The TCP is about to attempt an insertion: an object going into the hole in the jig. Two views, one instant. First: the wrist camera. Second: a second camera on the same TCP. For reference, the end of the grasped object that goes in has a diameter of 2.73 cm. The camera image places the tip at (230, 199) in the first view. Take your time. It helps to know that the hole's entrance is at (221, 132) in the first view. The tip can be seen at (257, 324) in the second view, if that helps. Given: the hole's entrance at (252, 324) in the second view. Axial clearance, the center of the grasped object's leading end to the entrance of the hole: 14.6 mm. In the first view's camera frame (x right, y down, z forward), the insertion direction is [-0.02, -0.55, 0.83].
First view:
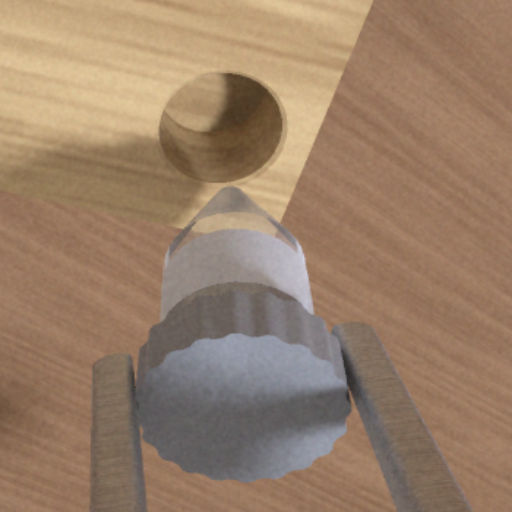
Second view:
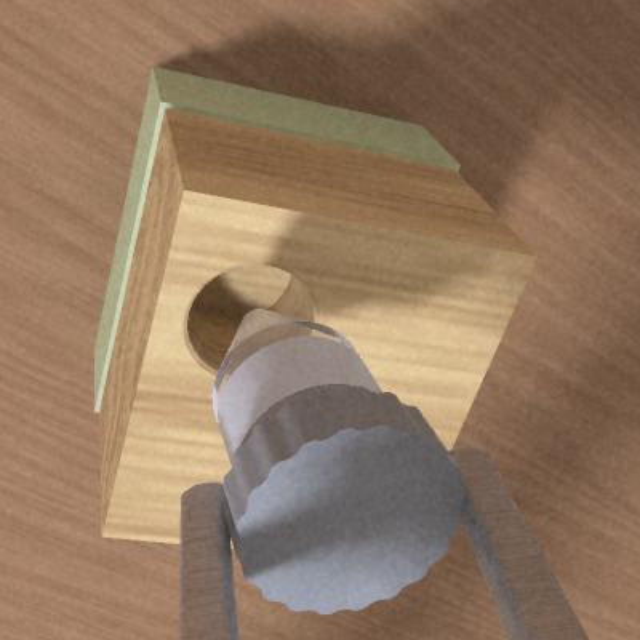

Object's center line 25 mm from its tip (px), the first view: (234, 271)
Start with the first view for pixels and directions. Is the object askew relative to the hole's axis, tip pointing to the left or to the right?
Right
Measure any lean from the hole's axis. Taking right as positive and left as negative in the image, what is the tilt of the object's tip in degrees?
4°
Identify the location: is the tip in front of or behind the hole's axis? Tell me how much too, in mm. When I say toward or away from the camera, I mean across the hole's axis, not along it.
8.7 mm behind
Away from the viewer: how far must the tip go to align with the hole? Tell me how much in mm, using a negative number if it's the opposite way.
-8.7
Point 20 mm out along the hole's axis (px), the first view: (229, 177)
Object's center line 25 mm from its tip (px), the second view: (289, 391)
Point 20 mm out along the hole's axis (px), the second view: (267, 375)
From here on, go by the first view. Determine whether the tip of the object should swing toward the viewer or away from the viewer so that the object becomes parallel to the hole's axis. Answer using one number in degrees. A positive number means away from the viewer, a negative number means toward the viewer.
1
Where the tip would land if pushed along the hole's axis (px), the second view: (247, 289)
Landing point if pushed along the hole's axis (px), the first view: (224, 165)
